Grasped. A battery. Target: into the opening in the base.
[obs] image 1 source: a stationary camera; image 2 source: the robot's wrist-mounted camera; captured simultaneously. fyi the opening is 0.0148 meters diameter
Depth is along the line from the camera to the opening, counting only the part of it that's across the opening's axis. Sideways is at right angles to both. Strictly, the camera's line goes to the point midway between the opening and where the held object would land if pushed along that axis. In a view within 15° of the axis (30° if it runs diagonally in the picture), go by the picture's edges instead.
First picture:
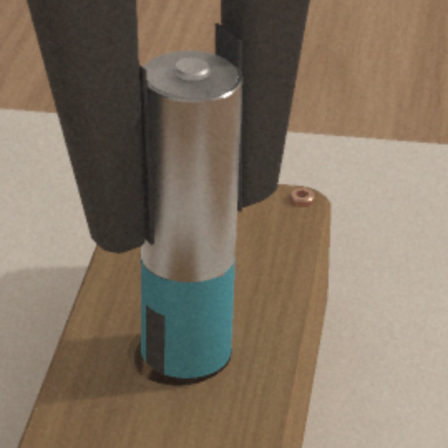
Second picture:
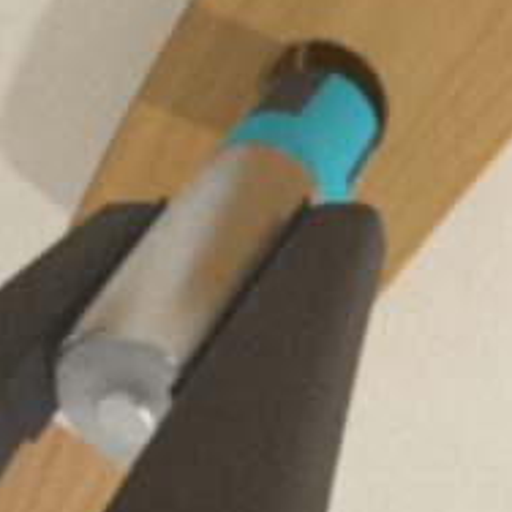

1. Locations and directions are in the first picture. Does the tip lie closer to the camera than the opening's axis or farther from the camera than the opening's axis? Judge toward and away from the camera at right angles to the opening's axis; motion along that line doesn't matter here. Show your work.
The first picture: tip at [186, 350], opening at [180, 351]
The second picture: tip at [318, 126], opening at [321, 104]
Let g be the gap along the axis, d the offset away from the first picture's camera, and s the offset to the right in the first picture
s ≈ 1.0 mm
In the first picture it looks 0.1 mm out along the axis: 0.77 g + 0.64 d = 0.1
In the second picture it looks 2.0 mm out along the axis: 0.52 g - 0.82 d - 0.26 s = 2.0
Solving: g = 1.6 mm, d = -1.8 mm
Answer: closer
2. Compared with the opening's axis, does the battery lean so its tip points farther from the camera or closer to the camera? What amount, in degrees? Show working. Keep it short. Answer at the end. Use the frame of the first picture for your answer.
If it were straight, the battery would be seen about 50° from end-on
It's seen about 50° from end-on
Its back end leans 50 - 50 = 0°
Answer: 0°
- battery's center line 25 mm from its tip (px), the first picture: [188, 221]
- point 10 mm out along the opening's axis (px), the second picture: [288, 141]
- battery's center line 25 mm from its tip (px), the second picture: [237, 240]
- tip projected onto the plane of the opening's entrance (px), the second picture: [323, 120]
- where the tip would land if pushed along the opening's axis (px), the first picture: [186, 358]
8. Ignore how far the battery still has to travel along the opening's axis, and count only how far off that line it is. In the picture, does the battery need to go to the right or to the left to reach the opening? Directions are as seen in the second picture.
It needs to go to the left.
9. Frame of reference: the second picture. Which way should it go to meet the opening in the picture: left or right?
Left
